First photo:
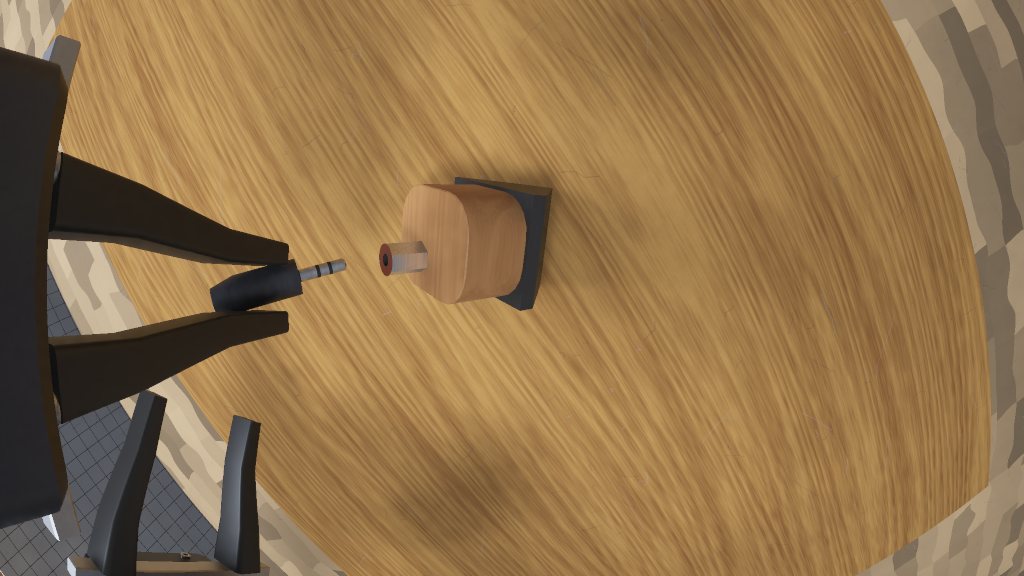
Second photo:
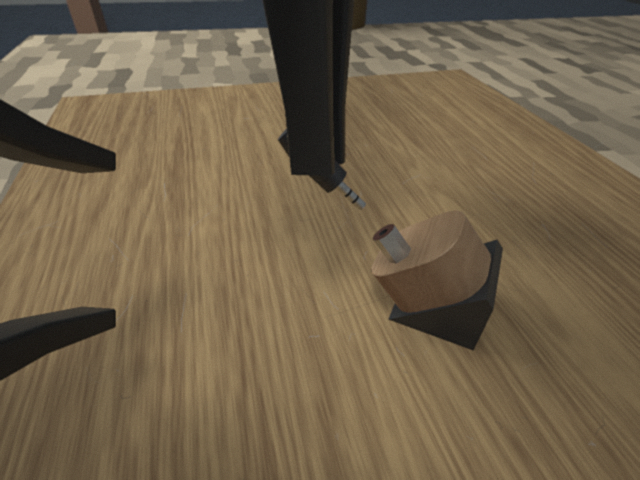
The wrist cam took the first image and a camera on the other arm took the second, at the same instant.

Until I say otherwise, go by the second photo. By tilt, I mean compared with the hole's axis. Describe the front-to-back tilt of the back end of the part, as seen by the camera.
Leaning toward the camera

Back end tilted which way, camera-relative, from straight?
Toward the camera.

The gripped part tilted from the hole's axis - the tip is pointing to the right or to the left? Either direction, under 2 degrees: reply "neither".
right

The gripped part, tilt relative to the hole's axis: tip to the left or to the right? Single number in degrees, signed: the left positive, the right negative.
-10
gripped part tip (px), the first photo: (345, 263)
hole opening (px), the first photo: (385, 259)
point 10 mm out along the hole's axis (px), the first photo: (353, 263)
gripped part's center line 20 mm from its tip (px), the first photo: (277, 282)
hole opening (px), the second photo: (383, 232)
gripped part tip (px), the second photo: (363, 207)
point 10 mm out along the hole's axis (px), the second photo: (368, 211)
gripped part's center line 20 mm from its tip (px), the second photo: (324, 170)
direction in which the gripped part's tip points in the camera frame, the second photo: [0.71, 0.61, 0.34]
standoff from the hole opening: 12.4 mm
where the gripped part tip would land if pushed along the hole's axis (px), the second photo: (382, 232)
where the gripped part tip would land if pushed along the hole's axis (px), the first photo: (384, 259)

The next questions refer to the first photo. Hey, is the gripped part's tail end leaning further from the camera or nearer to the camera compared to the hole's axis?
further

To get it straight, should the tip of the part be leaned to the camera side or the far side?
Lean it 7° to the far side.
